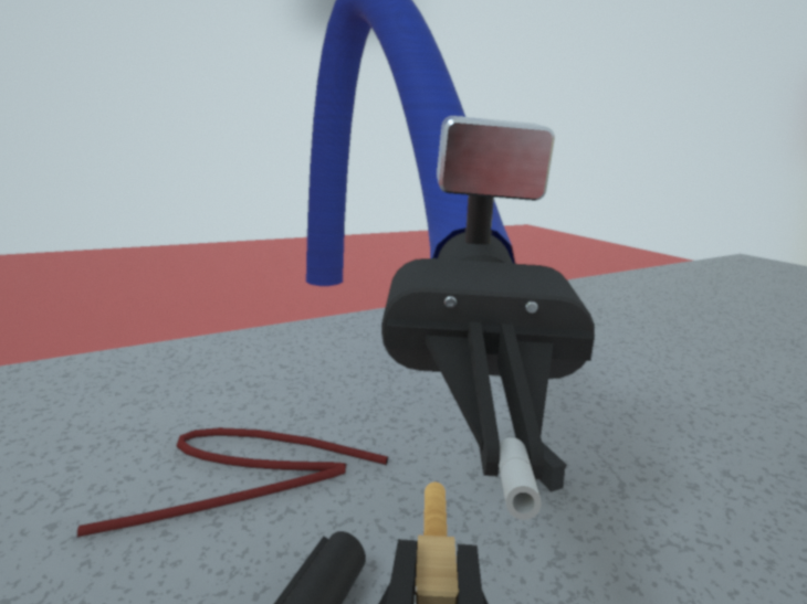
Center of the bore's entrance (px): [523, 502]
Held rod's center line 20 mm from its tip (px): [435, 553]
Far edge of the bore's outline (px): [524, 513]
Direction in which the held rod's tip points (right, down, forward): [0.02, -0.04, 1.00]
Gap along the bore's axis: 0.02 cm
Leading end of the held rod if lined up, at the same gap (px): [523, 503]
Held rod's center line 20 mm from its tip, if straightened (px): [431, 553]
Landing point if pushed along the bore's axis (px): [435, 491]
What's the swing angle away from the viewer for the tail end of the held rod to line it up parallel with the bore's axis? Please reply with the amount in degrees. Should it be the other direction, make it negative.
-0.3
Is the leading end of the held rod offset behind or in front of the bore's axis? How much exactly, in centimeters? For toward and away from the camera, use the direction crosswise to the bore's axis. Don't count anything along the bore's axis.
0.41 cm in front
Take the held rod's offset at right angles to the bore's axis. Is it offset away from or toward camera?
Toward
